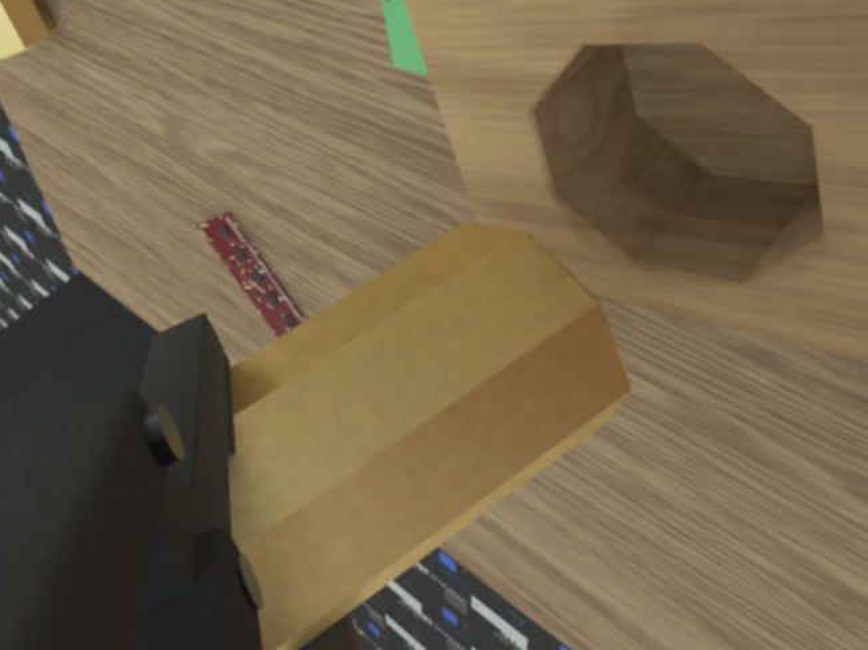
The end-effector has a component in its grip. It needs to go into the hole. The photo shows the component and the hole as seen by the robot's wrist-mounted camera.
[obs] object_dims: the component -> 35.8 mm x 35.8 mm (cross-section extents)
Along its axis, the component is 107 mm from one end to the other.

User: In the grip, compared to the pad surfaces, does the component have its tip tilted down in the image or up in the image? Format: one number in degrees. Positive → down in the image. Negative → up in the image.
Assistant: 0

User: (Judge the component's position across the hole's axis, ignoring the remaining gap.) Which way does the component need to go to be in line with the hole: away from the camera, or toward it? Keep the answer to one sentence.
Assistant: It needs to go toward the camera.

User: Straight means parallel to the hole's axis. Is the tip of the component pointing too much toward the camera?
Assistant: Yes

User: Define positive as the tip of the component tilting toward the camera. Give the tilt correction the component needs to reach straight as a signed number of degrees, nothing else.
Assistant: -6

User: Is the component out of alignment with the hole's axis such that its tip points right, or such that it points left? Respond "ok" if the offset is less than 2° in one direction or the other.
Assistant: Right

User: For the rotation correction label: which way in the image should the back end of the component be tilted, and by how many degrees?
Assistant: Right, 11°
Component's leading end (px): (537, 317)
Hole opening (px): (661, 168)
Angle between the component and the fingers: 70°
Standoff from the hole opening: 16.6 mm
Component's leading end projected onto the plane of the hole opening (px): (592, 258)
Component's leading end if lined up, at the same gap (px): (601, 233)
